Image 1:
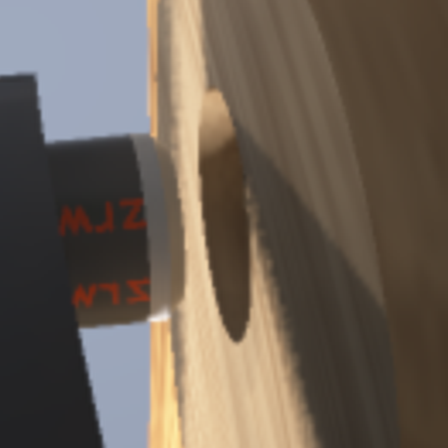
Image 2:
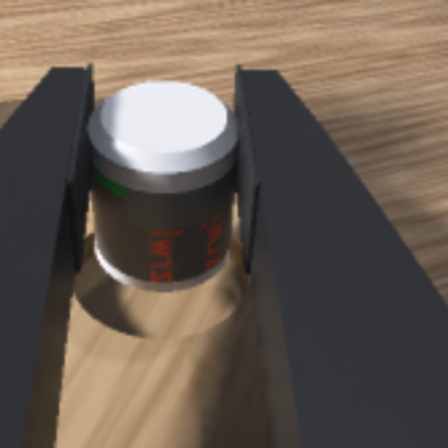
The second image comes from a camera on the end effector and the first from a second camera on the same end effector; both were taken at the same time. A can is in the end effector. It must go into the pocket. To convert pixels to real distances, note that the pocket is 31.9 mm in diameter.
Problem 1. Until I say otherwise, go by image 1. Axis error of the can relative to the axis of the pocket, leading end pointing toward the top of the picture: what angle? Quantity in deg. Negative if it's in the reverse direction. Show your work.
Leading end at [172, 224]
10 mm back along its center line: [90, 232]
If it were straight, that would be at [90, 232]
The difference has a component of 0.0 px toward the top of the picture
At about 8.32 px/mm, that's 0.0 / 8.32 = 0.0 mm
Its tail end leans asin(0.0 / 10) = 0° that way
Answer: 0
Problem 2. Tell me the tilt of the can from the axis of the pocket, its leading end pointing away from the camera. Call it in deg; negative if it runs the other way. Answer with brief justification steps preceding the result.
If it were straight, the can would be seen about 83° from end-on
It's seen about 83° from end-on
Its tail end leans 83 - 83 = 0°
Answer: 0
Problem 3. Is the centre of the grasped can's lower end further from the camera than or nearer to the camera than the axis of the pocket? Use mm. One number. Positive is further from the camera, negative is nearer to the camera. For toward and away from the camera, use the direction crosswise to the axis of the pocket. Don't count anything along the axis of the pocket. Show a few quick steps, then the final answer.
Image 1: leading end at [172, 224], pocket at [222, 214]
Image 2: leading end at [162, 251], pocket at [159, 270]
Let g be the gap along the axis, d the offset away from image 1's camera, and s the offset downward in image 1
s ≈ 0.5 mm
In image 1 it looks 6.0 mm out along the axis: 0.98 g + 0.18 d = 6.0
In image 2 it looks 0.6 mm across the axis (right is positive): -0.59 d - 0.81 s = 0.6
Solving: g = 6.4 mm, d = -1.7 mm
Answer: -1.7
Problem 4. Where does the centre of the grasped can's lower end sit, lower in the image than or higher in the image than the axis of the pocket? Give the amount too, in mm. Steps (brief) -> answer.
Leading end at [172, 224], pocket at [222, 214]
Gap along the axis ≈ 6.4 mm
Pushed straight in, it lands at [225, 218]
Its miss has a component of 3.8 px toward the bottom of the picture
Scale that way ≈ 8.19 px/mm
Offset = 3.8 / 8.19 = 0.5 mm
Answer: Lower, 0.5 mm
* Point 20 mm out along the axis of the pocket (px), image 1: [60, 231]
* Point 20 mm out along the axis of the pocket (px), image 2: [159, 185]
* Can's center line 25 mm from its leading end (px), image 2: [163, 134]
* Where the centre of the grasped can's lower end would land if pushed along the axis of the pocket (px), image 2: [162, 276]
